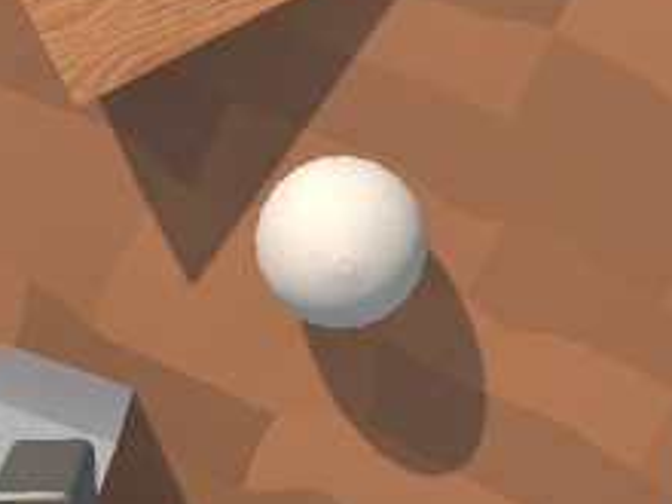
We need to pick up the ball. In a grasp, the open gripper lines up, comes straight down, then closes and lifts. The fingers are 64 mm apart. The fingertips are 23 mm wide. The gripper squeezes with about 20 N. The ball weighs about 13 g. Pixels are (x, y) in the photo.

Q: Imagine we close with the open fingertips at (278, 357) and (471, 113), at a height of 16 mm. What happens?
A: It's held firmly, and lifts cleanly.
